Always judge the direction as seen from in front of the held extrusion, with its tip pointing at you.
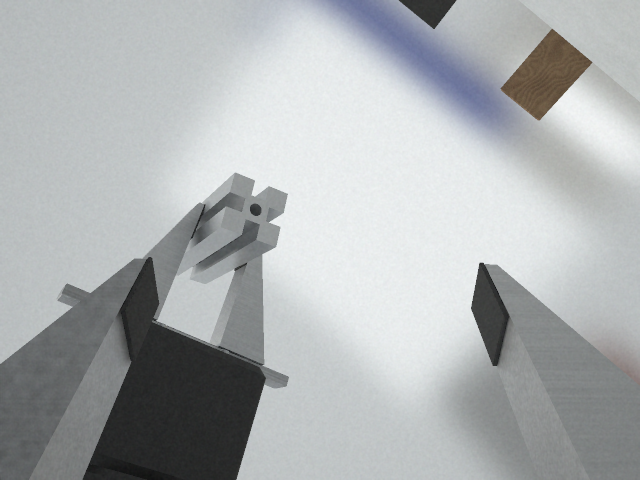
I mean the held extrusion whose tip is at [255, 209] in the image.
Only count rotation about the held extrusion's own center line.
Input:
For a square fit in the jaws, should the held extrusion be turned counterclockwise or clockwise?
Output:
clockwise
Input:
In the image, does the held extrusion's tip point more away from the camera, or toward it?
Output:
toward
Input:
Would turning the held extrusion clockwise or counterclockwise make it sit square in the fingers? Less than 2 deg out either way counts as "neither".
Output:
clockwise
